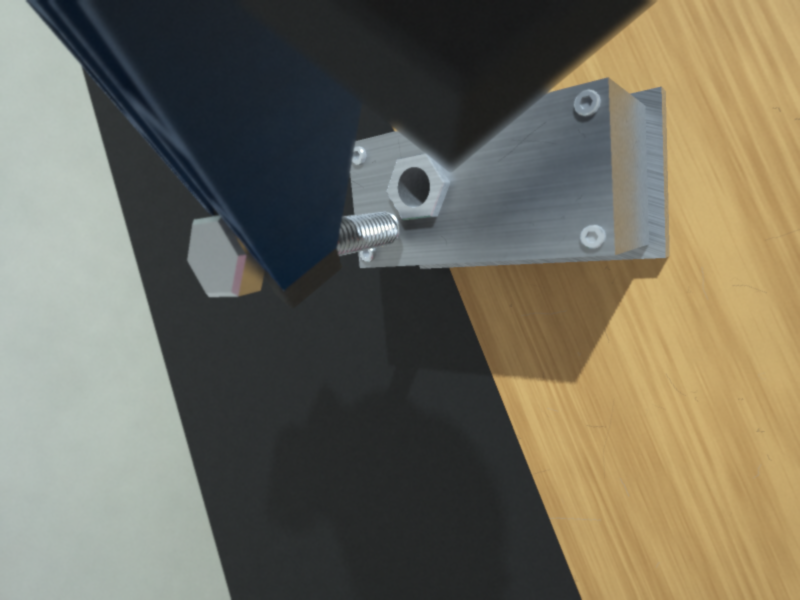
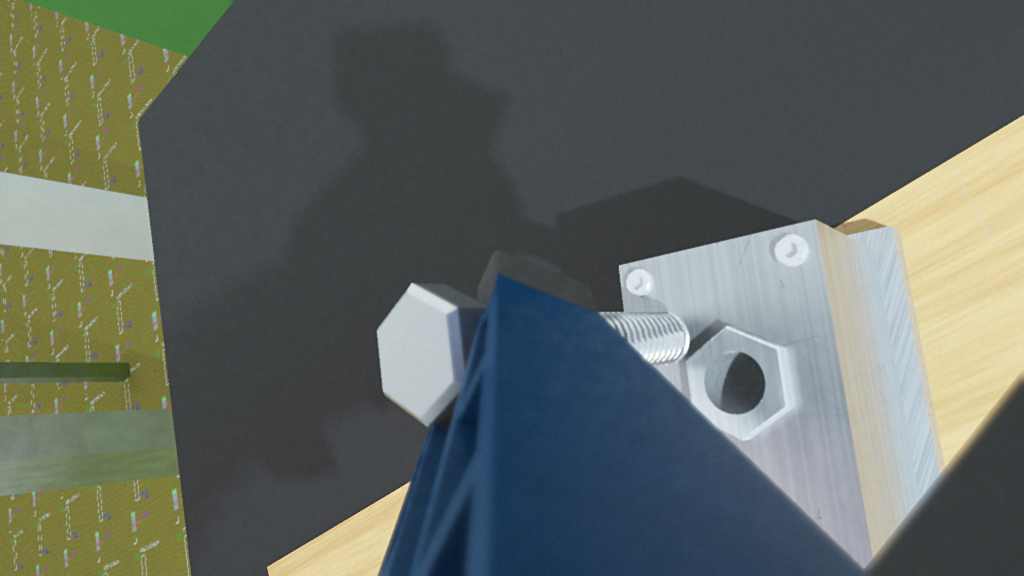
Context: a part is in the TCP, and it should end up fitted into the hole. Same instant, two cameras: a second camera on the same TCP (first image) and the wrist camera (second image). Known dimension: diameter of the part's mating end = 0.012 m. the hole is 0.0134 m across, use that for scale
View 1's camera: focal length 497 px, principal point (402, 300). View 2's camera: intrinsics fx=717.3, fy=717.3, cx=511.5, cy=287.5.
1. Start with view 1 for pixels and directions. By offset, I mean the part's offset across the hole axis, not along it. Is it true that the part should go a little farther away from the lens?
No
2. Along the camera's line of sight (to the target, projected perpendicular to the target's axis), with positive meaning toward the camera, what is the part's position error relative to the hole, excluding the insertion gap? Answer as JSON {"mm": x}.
{"mm": -9.9}
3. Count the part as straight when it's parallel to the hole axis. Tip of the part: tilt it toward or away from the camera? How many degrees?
Toward, 4°
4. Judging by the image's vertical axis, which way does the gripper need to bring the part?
Up
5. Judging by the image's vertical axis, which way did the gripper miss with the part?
Down
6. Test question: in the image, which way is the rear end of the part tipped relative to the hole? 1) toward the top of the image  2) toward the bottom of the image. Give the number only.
2
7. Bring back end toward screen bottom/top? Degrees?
Toward screen top, 3°
